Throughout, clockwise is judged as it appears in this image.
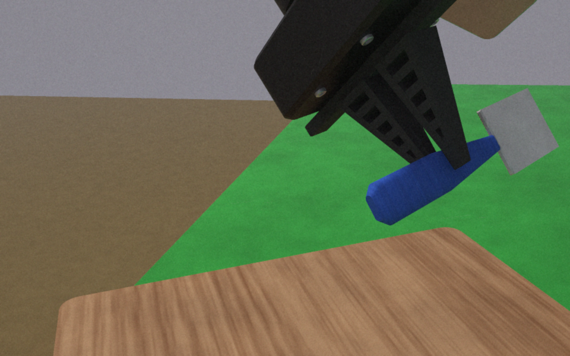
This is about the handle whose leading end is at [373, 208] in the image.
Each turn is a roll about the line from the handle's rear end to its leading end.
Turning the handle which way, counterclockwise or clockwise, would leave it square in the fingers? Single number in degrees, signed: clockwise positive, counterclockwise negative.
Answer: -8
